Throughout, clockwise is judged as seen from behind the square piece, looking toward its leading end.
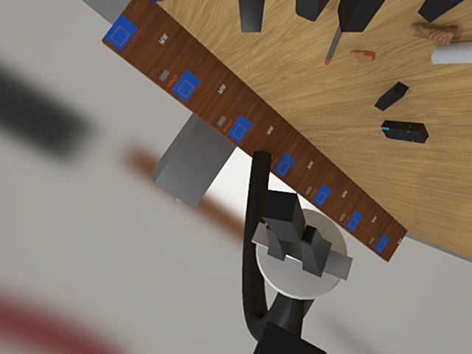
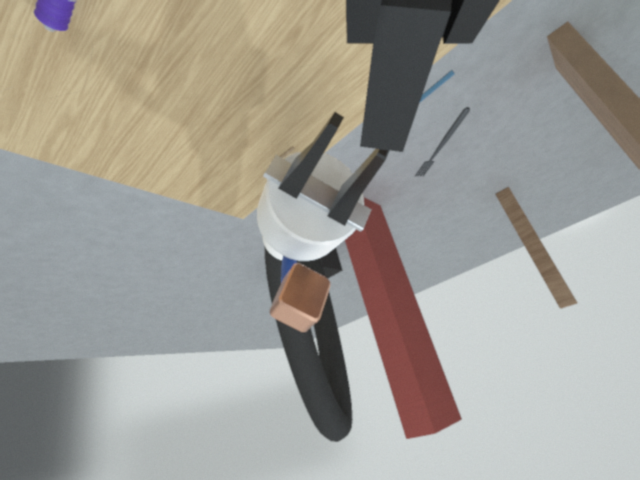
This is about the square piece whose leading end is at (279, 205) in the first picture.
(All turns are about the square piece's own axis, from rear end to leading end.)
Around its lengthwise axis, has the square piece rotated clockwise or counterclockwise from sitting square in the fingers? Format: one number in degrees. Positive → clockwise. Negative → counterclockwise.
10
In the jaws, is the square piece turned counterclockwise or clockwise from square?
clockwise
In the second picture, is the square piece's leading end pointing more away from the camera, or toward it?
away
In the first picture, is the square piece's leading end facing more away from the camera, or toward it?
toward
